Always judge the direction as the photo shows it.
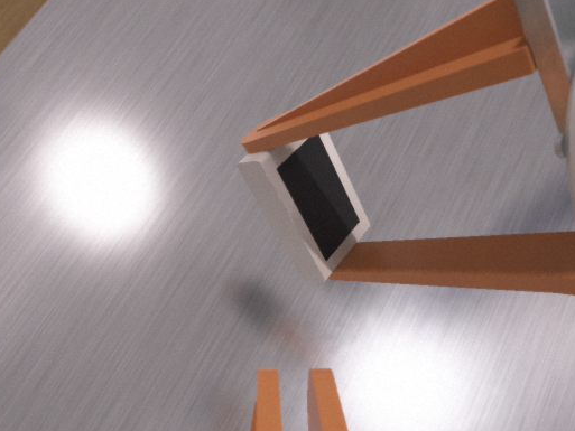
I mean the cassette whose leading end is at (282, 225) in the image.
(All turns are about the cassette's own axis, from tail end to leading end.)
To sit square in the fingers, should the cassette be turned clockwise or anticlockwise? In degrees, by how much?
Anticlockwise, 5°
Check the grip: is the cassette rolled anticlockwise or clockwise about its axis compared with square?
Clockwise
